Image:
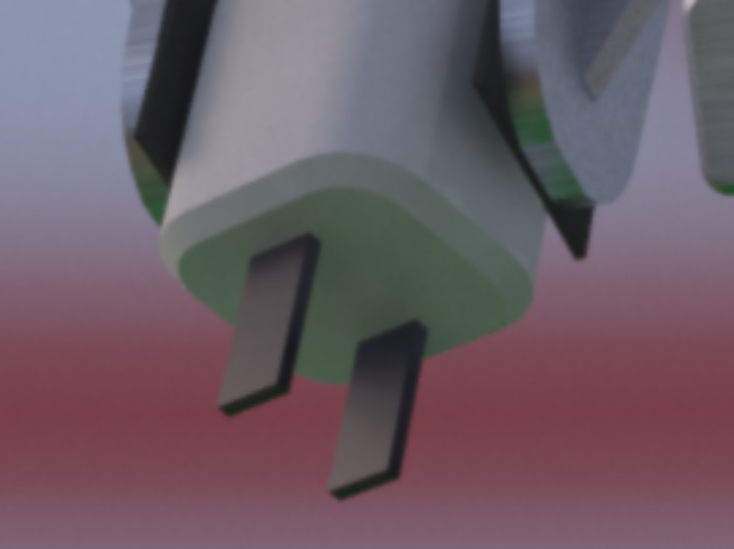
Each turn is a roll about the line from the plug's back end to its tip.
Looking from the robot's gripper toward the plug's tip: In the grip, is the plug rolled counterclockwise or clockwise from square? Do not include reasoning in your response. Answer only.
clockwise
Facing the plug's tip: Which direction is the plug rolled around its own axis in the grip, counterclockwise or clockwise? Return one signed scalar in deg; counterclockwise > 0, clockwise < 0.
18
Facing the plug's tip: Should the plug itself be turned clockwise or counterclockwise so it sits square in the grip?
clockwise
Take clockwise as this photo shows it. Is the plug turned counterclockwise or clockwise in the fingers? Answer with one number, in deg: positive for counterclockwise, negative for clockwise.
18
